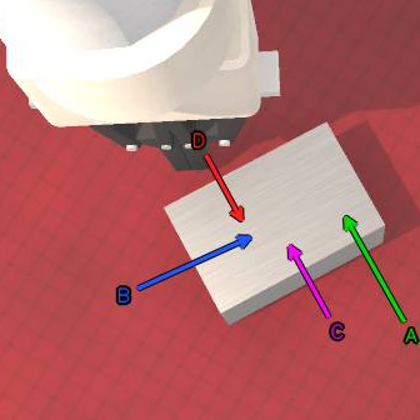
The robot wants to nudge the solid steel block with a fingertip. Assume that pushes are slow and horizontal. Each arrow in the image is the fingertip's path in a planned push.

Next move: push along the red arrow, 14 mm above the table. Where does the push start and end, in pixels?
From (206, 156) to (241, 219)

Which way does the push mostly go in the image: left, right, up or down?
down

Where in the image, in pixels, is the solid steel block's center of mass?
(276, 225)

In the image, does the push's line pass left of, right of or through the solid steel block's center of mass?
Left of it

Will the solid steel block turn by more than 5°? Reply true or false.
true
